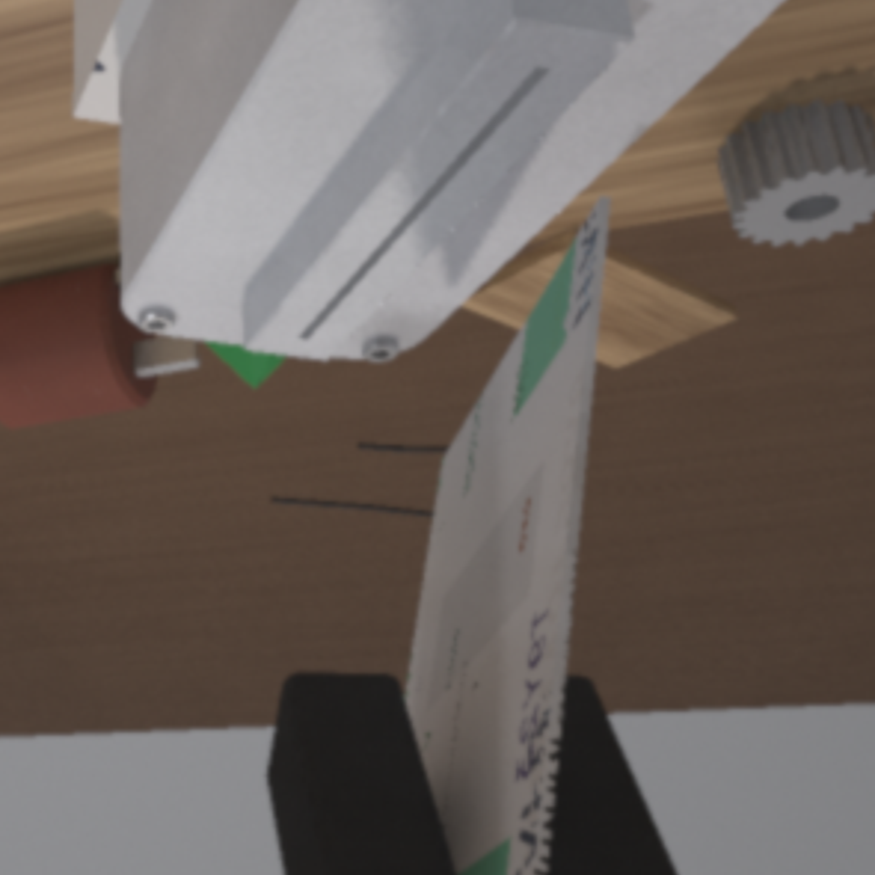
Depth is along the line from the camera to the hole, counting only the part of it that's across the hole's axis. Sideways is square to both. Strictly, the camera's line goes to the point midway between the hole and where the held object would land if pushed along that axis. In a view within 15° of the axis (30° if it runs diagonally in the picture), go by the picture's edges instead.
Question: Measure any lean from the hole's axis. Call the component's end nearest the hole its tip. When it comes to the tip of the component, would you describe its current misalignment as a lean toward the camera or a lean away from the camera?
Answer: Away
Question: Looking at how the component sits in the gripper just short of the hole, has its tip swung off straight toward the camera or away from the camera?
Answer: Its tip has swung 10° away from the camera.
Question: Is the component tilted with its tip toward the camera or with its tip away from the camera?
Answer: It's tilted 10° with its tip away from the camera.
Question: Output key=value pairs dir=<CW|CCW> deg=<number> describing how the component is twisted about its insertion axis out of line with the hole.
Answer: dir=CCW deg=13
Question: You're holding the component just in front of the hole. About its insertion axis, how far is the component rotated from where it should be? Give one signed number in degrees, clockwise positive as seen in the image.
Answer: -13°
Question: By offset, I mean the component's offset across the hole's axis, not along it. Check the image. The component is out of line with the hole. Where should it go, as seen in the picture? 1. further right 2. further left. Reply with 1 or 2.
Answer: 2
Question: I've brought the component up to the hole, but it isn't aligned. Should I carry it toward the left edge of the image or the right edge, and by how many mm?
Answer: The left edge, 9.5 mm
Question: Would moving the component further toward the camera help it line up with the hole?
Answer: Yes
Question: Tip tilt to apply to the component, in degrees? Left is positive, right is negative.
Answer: +13°
